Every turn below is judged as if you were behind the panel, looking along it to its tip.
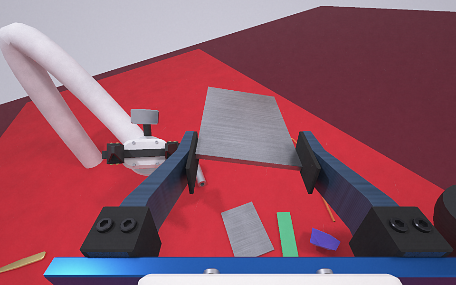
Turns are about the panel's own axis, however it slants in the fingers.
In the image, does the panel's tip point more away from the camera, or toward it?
Away
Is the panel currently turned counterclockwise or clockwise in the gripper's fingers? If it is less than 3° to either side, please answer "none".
Clockwise
